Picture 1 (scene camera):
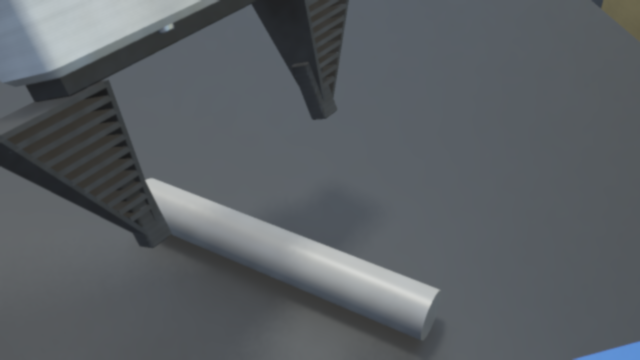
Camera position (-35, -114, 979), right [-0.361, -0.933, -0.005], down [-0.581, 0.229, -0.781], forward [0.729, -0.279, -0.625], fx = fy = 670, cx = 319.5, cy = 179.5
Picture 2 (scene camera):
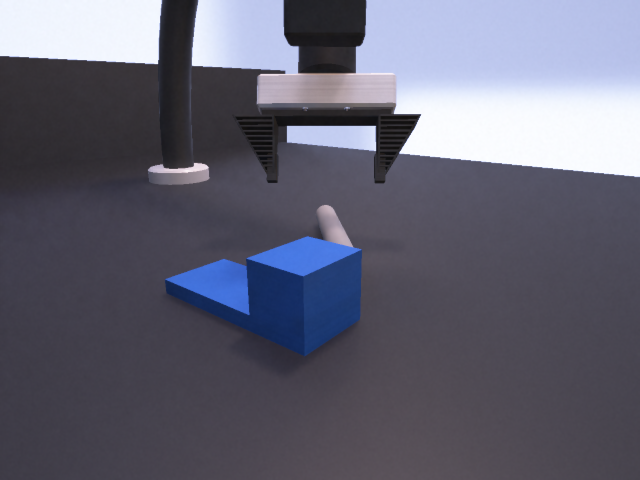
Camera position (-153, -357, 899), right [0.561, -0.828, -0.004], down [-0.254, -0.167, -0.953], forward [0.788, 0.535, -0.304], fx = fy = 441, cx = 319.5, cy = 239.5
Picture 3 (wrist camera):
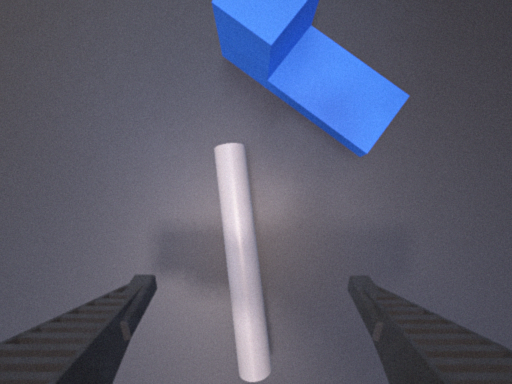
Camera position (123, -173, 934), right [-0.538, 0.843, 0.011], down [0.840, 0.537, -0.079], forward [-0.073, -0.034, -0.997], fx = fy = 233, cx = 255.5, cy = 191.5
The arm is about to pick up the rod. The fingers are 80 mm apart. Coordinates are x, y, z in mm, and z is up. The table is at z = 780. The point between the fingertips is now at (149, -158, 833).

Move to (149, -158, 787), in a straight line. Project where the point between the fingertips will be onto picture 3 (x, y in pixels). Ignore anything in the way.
(253, 259)

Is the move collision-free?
Yes.

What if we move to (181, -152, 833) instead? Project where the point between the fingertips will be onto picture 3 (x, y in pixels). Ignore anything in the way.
(220, 358)

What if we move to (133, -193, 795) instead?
(217, 206)

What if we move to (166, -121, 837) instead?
(308, 373)

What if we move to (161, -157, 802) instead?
(241, 283)

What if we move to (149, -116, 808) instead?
(319, 310)

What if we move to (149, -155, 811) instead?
(257, 271)

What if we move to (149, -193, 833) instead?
(182, 236)
